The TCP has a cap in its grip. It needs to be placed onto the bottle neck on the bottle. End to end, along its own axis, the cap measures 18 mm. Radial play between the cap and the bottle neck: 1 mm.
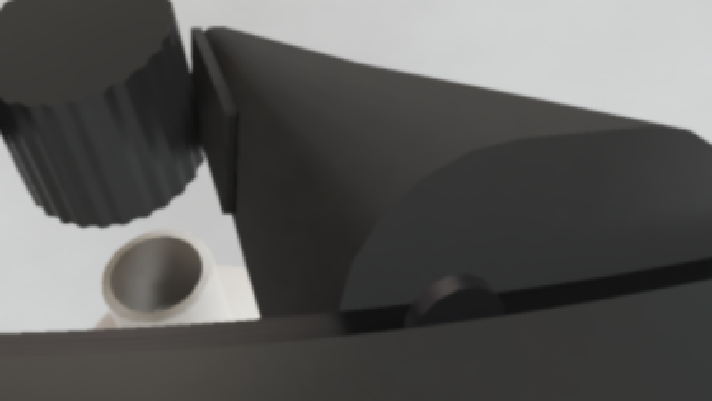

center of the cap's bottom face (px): (114, 154)
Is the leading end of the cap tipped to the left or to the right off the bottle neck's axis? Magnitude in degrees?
1 degree left
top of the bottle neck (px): (156, 273)
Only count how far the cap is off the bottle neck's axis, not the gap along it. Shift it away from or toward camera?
Away
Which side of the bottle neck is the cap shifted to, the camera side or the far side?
The camera side, 1 mm.
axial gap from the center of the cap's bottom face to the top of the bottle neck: 23 mm
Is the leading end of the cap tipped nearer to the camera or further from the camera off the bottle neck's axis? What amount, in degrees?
2 degrees further
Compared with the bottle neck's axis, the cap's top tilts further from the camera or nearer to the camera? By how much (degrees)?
2 degrees nearer
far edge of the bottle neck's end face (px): (140, 233)
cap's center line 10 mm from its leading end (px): (90, 90)
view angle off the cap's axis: 46 degrees
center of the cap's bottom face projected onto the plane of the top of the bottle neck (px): (163, 274)
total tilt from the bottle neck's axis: 3 degrees
